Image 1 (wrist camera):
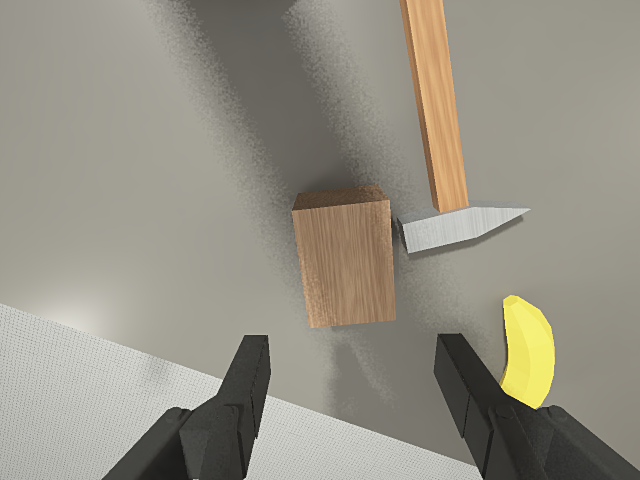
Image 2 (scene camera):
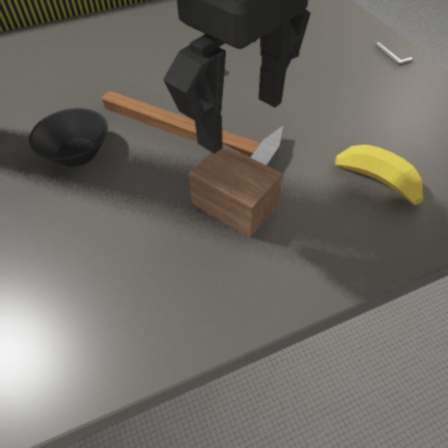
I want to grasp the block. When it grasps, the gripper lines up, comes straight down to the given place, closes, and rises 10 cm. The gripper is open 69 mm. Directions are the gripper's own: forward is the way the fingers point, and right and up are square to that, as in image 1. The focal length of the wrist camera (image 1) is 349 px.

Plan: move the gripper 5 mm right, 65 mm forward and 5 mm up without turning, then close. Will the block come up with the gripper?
No.
